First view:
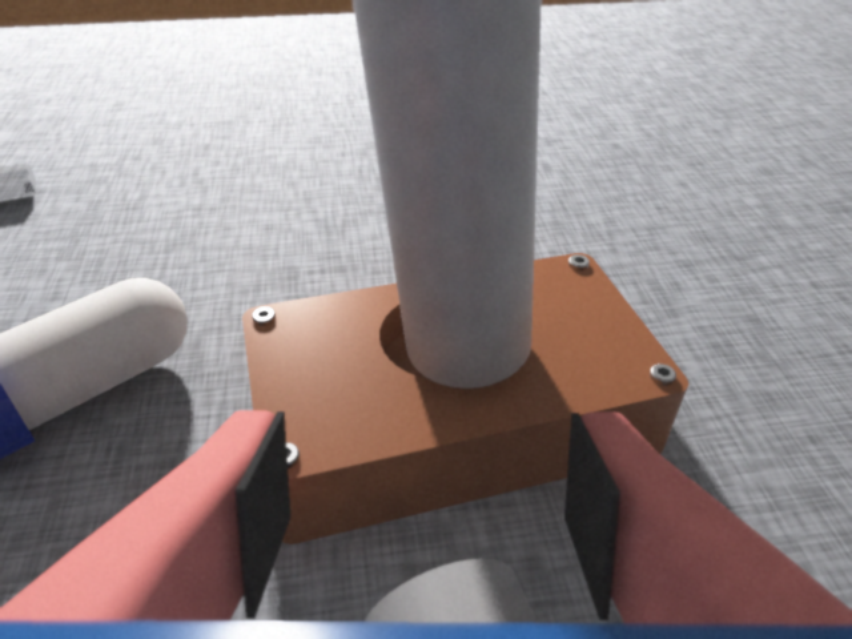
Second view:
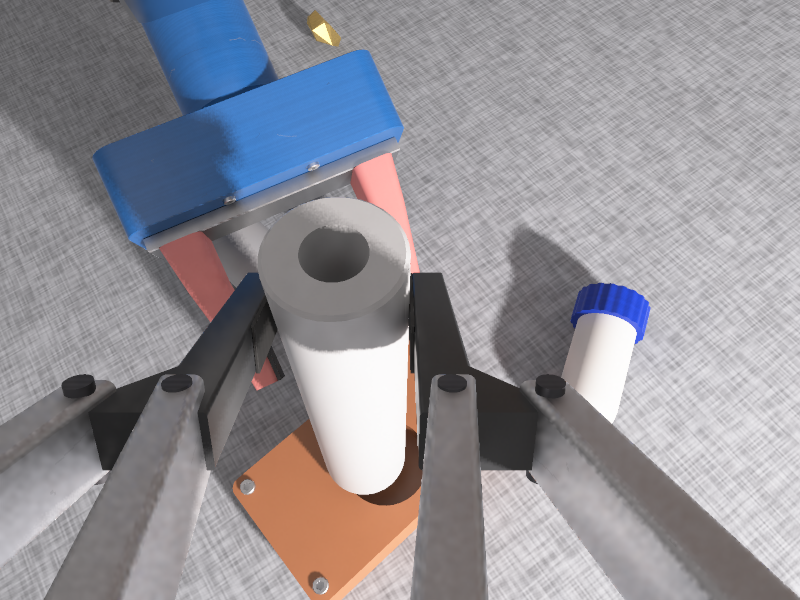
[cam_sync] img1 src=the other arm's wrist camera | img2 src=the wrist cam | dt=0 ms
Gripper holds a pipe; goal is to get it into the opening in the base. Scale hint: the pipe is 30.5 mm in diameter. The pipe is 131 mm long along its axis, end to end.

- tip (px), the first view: (468, 340)
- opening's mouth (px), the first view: (443, 333)
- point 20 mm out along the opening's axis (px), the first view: (445, 270)
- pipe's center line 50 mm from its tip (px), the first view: (457, 158)
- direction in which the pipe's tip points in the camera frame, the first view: [0.09, 0.72, 0.69]
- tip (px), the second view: (365, 454)
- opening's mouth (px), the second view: (385, 461)
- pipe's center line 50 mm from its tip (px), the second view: (357, 405)
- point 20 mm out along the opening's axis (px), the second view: (380, 449)
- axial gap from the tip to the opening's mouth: 2.8 mm
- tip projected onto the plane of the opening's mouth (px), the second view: (366, 455)
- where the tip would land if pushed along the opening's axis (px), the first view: (468, 348)
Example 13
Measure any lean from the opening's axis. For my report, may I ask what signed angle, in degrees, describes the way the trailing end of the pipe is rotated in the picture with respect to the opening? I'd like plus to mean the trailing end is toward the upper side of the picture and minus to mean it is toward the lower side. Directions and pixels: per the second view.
+4°
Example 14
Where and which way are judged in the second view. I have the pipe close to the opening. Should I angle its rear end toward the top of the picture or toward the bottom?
Bottom
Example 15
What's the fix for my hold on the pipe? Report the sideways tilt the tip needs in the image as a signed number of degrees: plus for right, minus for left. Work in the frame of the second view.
4°
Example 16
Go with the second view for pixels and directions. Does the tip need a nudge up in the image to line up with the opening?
no
